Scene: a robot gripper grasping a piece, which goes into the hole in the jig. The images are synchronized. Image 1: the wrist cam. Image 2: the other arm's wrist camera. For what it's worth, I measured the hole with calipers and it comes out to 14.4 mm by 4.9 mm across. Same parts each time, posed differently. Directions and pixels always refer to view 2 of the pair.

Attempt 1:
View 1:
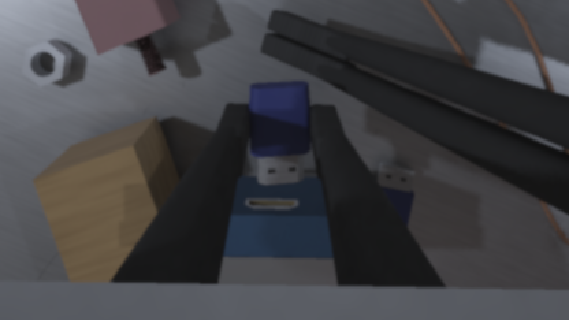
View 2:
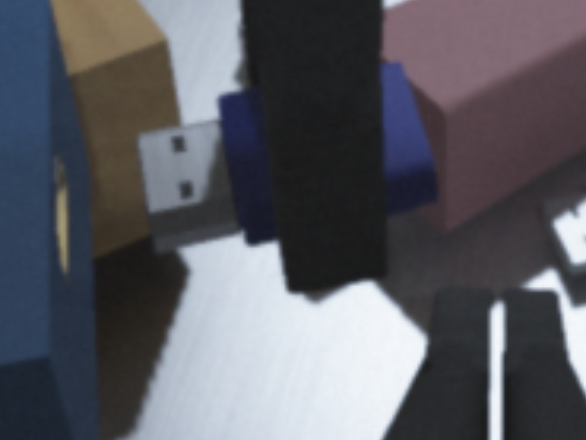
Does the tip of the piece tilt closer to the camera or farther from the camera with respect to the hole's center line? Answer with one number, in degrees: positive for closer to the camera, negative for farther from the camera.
0.1

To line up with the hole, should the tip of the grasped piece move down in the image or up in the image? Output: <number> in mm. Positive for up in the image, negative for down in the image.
-1.2

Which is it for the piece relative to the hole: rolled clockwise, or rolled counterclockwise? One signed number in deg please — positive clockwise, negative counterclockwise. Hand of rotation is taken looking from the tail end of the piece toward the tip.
-9.2
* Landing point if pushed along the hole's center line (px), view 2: (54, 202)
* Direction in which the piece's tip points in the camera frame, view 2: [-0.96, 0.18, -0.23]

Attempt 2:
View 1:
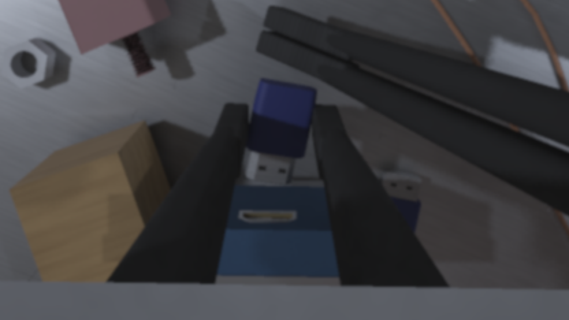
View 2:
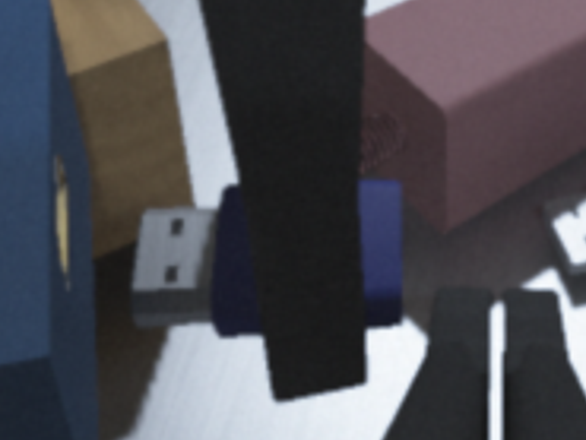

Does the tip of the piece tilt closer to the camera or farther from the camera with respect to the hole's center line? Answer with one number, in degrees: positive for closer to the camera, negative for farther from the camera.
-7.9

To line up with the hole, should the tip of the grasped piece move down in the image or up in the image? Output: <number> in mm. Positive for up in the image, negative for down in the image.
6.8

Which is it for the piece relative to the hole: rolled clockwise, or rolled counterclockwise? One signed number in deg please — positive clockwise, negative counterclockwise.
-9.3
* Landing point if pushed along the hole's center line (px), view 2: (77, 273)
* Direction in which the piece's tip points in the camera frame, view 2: [-1.00, 0.03, -0.07]

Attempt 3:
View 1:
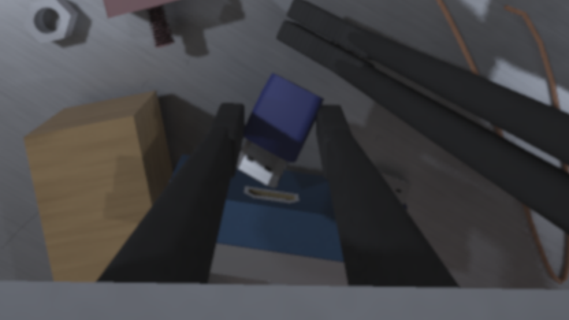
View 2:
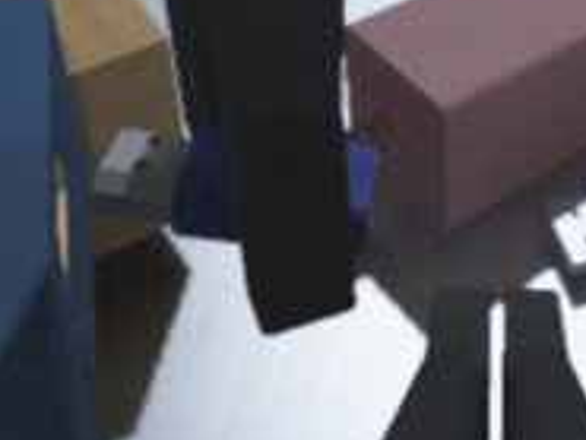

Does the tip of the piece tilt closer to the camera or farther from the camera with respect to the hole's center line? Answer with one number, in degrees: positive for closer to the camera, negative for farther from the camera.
-7.5

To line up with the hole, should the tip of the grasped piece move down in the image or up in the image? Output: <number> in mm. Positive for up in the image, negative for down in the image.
-4.4

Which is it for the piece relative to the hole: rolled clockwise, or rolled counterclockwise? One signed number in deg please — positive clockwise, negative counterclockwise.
17.2
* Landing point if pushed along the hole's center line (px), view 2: (61, 172)
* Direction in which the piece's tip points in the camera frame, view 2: [-0.99, -0.14, -0.06]

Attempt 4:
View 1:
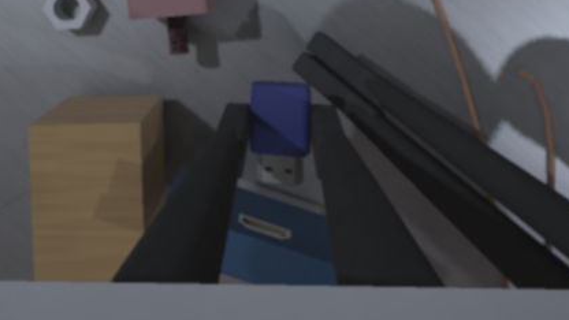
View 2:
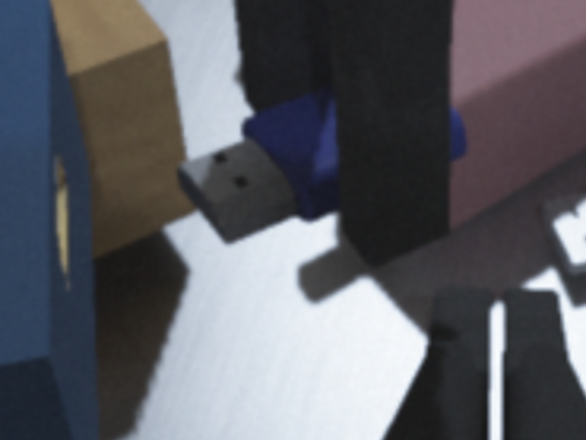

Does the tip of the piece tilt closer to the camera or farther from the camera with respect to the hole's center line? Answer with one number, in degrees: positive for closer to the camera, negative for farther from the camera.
13.7

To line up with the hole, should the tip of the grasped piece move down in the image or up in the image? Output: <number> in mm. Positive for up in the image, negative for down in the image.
1.1

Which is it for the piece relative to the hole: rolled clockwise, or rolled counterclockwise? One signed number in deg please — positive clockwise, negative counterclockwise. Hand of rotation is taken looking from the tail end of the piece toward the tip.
12.0
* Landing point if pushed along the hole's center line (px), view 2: (64, 223)
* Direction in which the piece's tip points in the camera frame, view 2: [-0.84, 0.31, -0.46]

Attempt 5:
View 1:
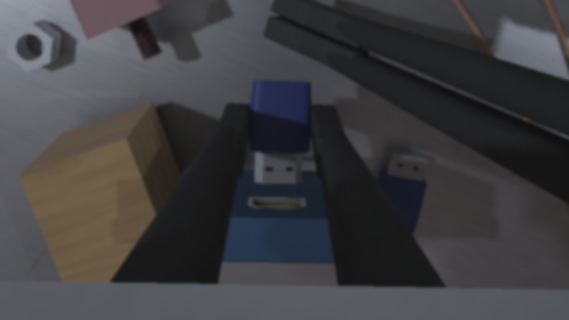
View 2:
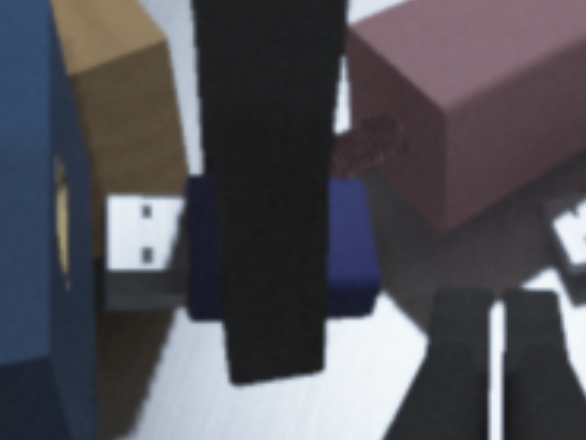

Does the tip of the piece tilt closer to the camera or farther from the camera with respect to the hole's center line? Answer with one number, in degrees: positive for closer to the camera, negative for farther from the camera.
9.3

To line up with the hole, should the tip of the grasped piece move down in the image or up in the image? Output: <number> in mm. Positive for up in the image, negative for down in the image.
4.2

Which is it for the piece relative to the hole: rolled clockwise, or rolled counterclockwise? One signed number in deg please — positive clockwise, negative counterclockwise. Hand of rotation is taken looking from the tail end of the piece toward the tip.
-6.1
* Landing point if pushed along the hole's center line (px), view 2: (71, 251)
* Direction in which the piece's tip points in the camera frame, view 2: [-0.94, -0.08, -0.35]
